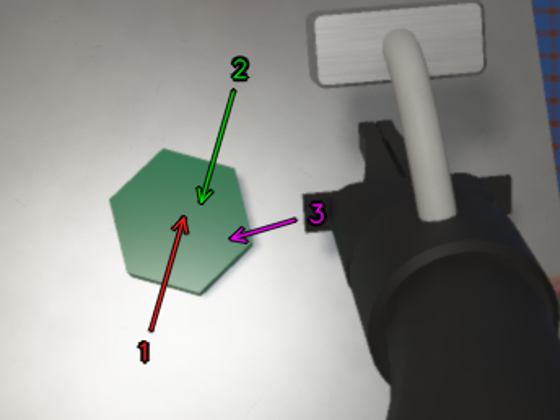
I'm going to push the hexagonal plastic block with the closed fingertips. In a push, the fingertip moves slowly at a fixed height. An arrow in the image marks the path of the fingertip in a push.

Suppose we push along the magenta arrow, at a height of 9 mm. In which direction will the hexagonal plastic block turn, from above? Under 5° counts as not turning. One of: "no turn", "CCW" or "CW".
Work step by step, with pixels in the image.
The push goes from (294, 220) to (231, 238).
In the image, it goes mostly left.
The center of mass is at (182, 223).
The push's line passes below the center of mass.
Pushing left, below the center of mass, turns it clockwise.
Answer: CW
